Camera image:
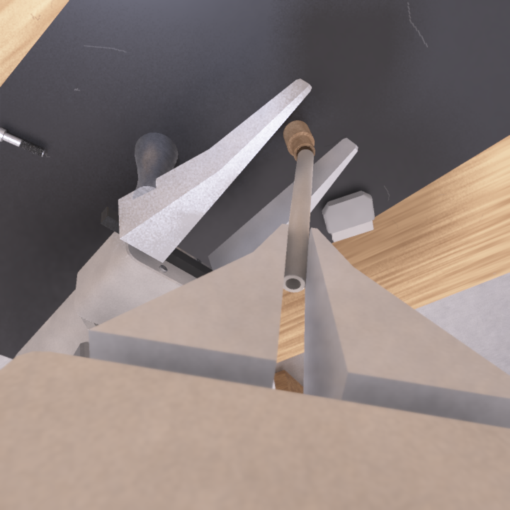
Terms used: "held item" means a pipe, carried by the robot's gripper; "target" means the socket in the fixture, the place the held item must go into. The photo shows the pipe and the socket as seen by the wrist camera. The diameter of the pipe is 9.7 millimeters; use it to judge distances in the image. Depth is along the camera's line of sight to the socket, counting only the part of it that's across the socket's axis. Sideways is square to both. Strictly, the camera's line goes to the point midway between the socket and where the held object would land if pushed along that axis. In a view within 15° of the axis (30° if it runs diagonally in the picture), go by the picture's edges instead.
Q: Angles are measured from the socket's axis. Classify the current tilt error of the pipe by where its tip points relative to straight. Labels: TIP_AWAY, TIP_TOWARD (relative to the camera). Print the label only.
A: TIP_AWAY
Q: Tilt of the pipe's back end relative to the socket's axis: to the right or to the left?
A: Left
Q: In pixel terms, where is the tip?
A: [305, 156]
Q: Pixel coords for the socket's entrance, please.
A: [304, 153]
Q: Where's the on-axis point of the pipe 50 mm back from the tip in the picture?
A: [301, 201]
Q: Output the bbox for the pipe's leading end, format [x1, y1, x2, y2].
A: [297, 149, 313, 164]
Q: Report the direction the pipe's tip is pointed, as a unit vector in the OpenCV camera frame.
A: [0.14, -0.64, 0.75]
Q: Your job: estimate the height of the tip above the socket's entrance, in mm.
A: 3.8 mm
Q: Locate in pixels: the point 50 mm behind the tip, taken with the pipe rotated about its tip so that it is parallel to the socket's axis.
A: [325, 205]
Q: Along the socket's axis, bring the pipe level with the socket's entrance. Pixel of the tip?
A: [304, 153]
